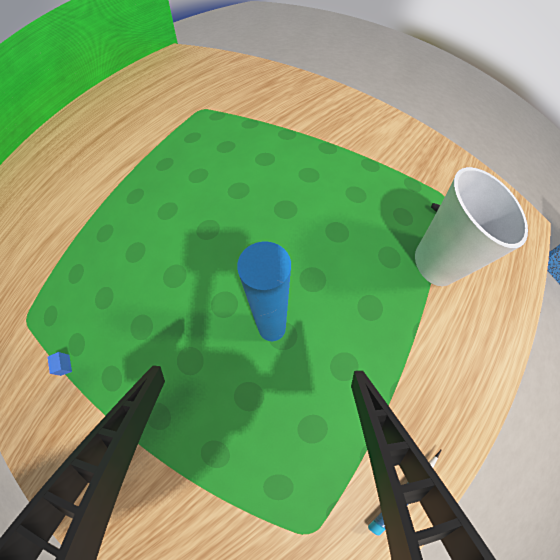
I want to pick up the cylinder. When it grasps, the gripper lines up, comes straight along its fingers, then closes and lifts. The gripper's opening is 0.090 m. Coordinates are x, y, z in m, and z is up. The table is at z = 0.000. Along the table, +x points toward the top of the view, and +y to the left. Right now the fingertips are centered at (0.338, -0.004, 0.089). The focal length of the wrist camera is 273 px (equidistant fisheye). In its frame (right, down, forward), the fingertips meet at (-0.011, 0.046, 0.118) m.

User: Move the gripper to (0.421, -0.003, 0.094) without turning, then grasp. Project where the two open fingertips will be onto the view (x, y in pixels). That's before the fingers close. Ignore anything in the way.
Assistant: (179, 221) and (338, 220)

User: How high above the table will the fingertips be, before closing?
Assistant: 0.094 m

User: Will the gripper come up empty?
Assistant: Yes.

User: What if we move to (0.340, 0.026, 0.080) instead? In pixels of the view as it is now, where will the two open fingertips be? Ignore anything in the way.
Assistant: (123, 364) and (287, 375)

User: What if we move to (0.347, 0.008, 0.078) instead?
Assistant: (152, 355) and (322, 361)

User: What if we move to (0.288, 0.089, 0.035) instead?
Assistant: (84, 427) and (190, 451)

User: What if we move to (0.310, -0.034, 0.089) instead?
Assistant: (221, 436) and (411, 428)
